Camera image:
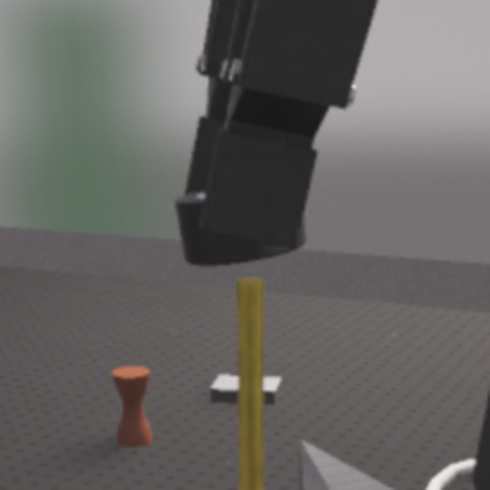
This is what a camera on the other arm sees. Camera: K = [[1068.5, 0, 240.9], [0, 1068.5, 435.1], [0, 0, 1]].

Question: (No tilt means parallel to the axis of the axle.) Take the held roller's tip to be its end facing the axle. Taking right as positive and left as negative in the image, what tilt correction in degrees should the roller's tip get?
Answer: -9°
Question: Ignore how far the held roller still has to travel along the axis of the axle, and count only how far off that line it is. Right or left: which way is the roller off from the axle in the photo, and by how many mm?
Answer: Left, 1 mm
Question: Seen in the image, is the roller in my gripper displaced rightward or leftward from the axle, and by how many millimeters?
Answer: Leftward, 1 mm
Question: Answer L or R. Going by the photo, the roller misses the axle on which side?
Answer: L
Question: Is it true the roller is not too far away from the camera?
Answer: No
